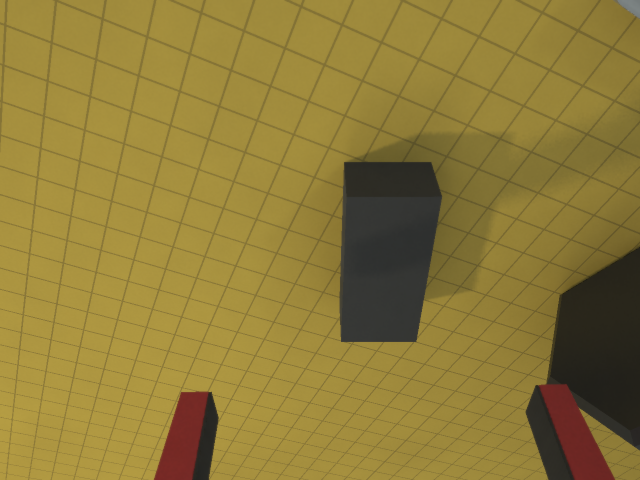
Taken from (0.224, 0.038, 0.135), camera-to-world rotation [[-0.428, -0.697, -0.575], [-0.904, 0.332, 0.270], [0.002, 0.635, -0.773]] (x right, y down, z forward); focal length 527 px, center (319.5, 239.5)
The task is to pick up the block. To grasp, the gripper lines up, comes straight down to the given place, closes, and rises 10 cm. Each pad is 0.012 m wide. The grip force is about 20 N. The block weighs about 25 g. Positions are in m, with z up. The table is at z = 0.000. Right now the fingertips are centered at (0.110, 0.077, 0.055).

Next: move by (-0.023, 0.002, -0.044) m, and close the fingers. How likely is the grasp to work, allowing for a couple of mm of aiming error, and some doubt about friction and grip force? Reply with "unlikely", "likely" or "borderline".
likely

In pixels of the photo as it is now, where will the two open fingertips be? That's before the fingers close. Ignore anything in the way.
(265, 330) and (498, 325)

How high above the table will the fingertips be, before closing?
0.011 m
